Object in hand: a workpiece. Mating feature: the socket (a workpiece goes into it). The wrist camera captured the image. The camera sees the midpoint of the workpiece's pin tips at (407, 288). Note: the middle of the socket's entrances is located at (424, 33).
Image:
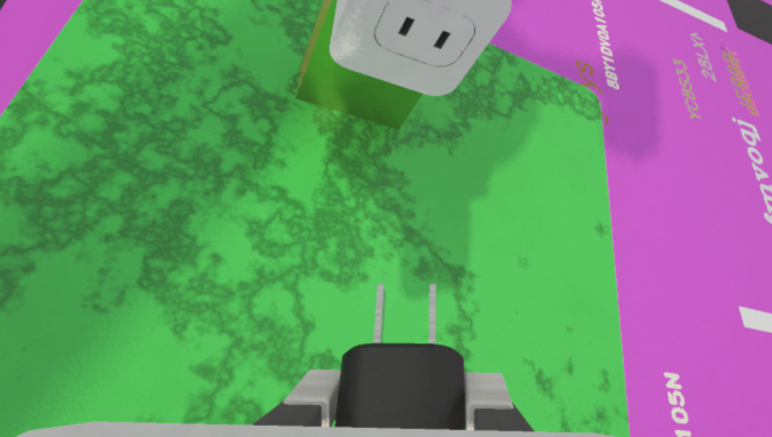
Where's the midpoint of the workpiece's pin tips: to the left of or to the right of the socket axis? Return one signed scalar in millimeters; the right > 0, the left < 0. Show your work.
Leading end at (407, 288), socket at (424, 33)
Gap along the axis ≈ 86.6 mm
Pushed straight in, it lands at (419, 41)
Its miss has a component of 4.9 px to the left
Scale that way ≈ 3.05 px/mm
Offset = 4.9 / 3.05 = 1.6 mm
Final answer: -1.6
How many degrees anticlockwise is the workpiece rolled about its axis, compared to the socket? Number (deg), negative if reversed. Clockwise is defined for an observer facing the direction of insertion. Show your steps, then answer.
Across its leading end, its midline runs from (379, 288) to (436, 288)
Matched to the socket, that would run from (380, 282) to (433, 293)
So it's rolled about 26° anticlockwise
Final answer: 26
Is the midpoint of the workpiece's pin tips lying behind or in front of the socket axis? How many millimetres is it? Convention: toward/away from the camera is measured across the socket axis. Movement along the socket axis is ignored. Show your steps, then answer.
Leading end at (407, 288), socket at (424, 33)
Gap along the axis ≈ 86.6 mm
Pushed straight in, it lands at (419, 41)
Its miss has a component of 8.7 px away from the viewer
Scale that way ≈ 2.36 px/mm
Offset = 8.7 / 2.36 = 3.7 mm
Final answer: Behind, 3.7 mm
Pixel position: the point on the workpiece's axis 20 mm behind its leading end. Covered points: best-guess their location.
(404, 368)
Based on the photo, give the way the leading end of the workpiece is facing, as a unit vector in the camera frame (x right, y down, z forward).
[0.01, -0.83, 0.55]
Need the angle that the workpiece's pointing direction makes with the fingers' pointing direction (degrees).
57 degrees
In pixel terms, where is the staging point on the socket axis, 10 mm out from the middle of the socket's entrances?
(423, 55)
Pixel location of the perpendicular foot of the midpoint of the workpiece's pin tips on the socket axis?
(414, 282)
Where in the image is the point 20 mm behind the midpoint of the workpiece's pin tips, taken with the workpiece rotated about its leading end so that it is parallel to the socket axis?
(403, 369)
